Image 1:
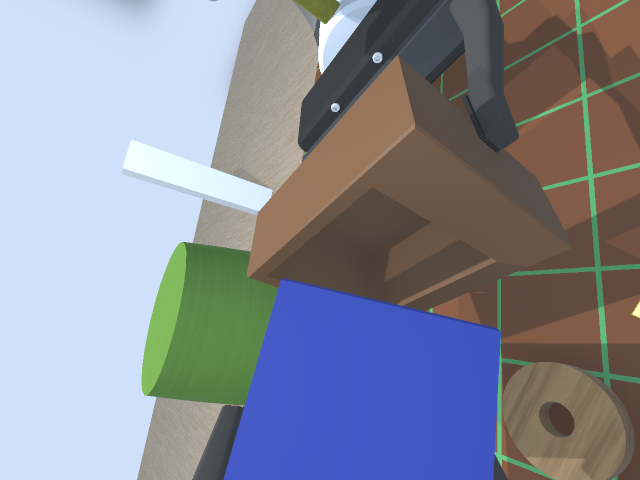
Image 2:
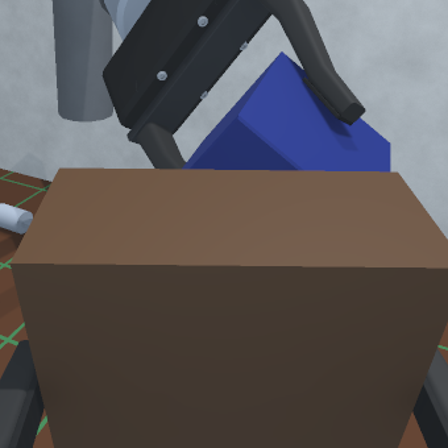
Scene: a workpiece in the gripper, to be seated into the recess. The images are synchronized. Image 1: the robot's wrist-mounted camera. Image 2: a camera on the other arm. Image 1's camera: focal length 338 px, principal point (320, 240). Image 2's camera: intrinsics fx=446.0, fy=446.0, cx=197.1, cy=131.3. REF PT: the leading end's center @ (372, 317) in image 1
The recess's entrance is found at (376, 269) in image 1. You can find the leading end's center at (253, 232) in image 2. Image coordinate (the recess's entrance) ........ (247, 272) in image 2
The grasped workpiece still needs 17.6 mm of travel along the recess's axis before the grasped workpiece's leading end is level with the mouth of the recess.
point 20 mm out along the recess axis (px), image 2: (241, 226)
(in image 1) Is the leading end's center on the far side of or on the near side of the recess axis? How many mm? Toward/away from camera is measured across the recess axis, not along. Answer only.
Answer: 3 mm to the far side
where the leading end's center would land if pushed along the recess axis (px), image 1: (369, 273)
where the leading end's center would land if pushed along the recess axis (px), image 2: (260, 272)
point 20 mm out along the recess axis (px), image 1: (380, 320)
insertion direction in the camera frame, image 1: [0.02, -0.80, 0.60]
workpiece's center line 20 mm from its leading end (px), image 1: (361, 378)
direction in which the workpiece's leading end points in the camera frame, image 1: [0.23, -0.91, 0.34]
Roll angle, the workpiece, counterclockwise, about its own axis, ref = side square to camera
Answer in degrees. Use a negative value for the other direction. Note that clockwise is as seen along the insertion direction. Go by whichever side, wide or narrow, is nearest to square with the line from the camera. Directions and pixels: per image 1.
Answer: -6
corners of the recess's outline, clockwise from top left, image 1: (266, 276), (372, 186), (496, 261), (378, 316)
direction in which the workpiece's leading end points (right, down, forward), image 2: [-0.35, 0.43, -0.83]
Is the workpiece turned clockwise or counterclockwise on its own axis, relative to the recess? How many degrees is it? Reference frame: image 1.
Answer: 34 deg counterclockwise
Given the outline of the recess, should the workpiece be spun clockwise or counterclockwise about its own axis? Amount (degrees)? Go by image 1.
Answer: 34 deg clockwise
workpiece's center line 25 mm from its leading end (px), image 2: (270, 190)
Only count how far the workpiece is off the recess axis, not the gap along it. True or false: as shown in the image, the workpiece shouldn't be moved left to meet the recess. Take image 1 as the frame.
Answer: True
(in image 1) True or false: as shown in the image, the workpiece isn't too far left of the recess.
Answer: False
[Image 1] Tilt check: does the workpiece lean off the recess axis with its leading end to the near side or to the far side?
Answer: near side
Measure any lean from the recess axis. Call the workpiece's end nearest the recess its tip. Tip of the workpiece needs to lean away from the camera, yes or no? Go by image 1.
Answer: Yes
